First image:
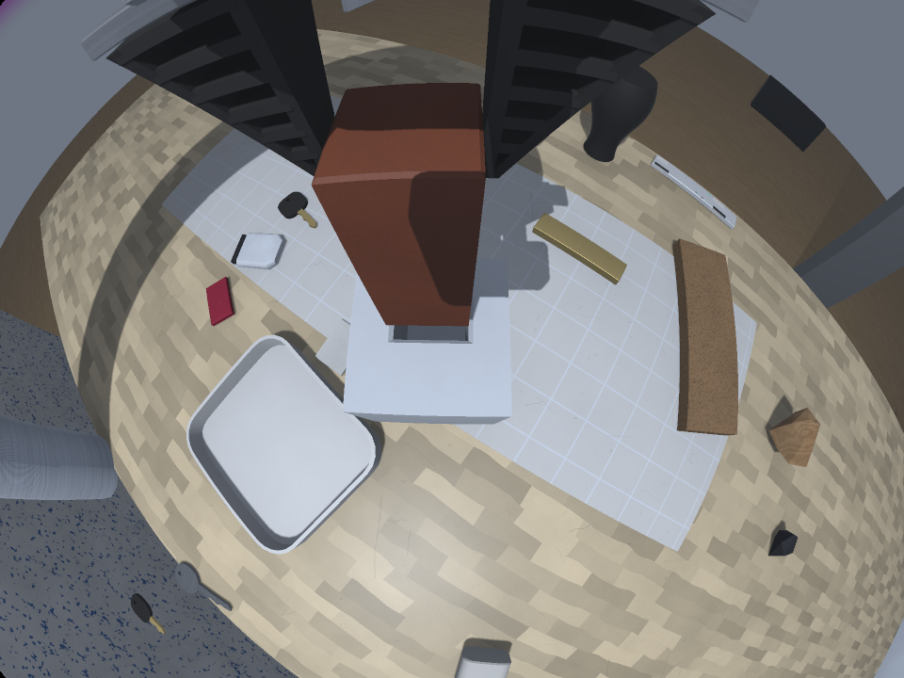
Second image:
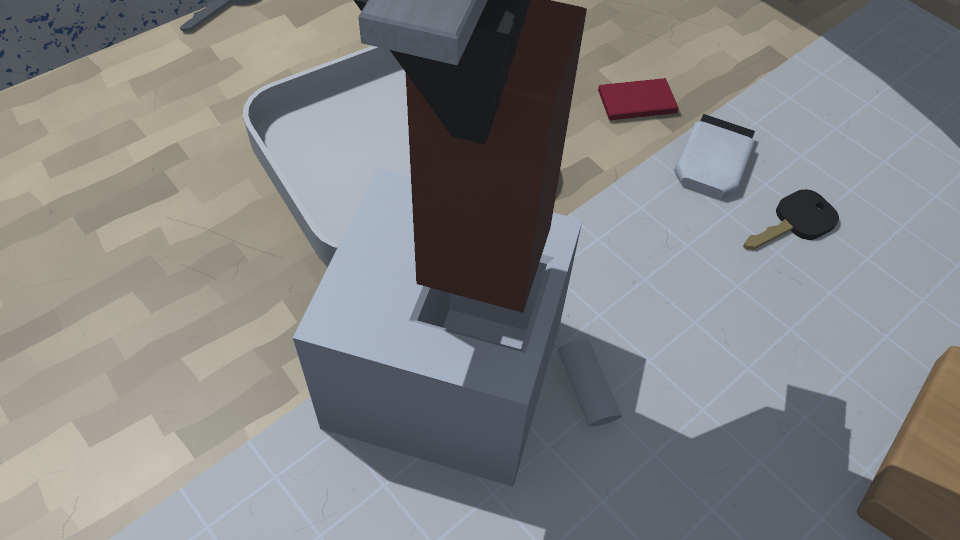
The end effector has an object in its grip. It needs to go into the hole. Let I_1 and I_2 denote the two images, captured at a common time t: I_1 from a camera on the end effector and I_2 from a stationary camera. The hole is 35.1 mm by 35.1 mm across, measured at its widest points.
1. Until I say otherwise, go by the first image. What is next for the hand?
It's lined up and straight, so guide it straight in.
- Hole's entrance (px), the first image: (431, 303)
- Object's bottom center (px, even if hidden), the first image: (428, 288)
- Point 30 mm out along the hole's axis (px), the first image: (427, 274)
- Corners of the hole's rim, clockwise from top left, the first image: (397, 270), (468, 271), (468, 339), (392, 338)
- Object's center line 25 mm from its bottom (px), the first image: (424, 259)
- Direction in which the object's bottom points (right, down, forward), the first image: [0.00, 0.29, 0.96]
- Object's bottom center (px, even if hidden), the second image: (485, 257)
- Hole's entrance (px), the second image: (484, 288)
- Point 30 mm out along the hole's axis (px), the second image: (487, 233)
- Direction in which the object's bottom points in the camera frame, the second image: [-0.03, 0.57, 0.82]
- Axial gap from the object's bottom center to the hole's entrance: 17 mm
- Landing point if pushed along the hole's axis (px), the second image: (483, 287)
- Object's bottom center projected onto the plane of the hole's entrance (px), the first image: (431, 304)
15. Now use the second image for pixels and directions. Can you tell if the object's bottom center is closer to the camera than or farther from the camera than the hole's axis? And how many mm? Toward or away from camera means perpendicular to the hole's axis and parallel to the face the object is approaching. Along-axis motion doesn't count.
0 mm
